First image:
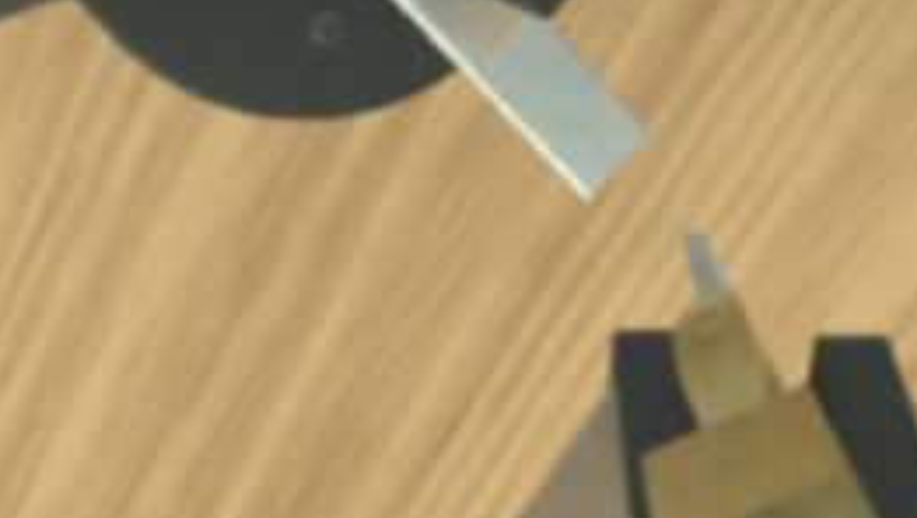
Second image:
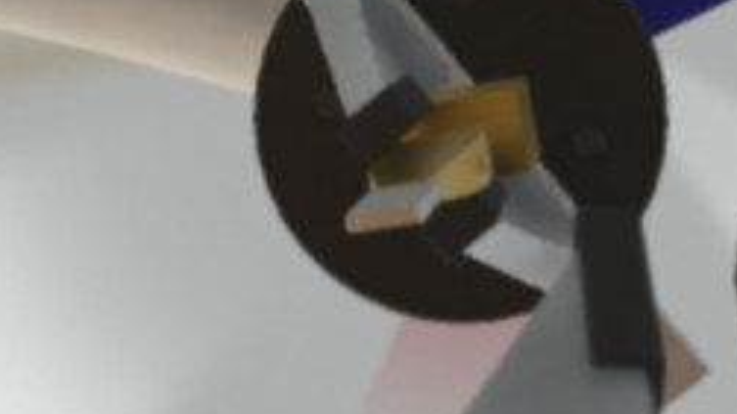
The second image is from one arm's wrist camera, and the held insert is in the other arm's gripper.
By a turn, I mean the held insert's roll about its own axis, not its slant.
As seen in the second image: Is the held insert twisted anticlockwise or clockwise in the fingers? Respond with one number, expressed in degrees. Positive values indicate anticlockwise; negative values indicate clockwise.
-29

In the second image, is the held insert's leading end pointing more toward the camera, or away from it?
toward

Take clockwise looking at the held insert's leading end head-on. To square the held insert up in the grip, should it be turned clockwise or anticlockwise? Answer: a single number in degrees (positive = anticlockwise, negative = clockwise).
29
